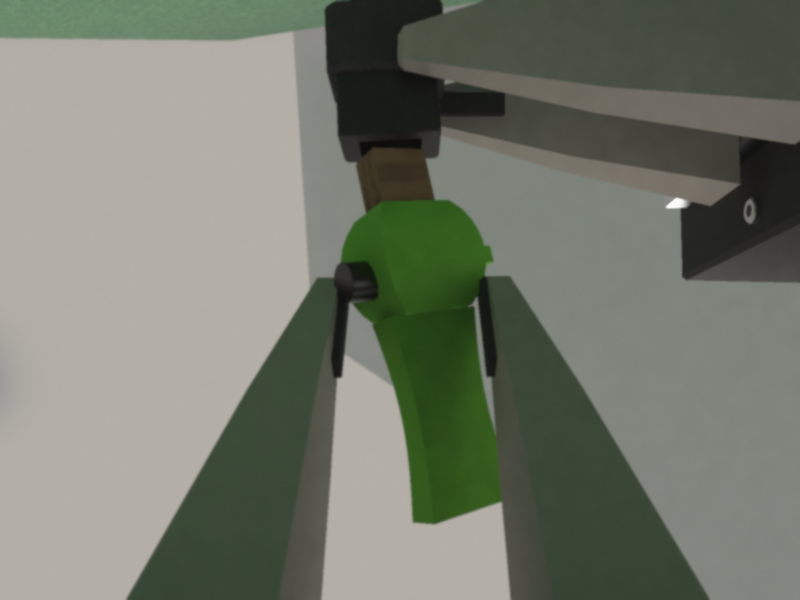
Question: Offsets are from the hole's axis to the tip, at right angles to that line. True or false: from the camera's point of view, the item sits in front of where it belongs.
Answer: True
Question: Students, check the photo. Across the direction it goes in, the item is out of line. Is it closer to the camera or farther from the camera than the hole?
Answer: Closer
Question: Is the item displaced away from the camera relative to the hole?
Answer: No
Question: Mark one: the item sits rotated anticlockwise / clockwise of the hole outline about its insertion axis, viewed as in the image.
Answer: clockwise
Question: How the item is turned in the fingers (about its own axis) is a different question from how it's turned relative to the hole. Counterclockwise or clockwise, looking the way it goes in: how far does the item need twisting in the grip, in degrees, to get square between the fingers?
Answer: counterclockwise, 32 degrees
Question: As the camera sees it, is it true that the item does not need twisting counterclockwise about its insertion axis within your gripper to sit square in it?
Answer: No
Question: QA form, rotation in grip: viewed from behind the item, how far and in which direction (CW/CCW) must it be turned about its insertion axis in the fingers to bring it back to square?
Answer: 32° CCW
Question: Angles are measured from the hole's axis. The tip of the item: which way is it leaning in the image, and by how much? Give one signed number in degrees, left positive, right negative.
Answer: 9°
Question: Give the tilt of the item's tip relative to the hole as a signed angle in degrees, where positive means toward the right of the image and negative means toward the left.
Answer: -9°
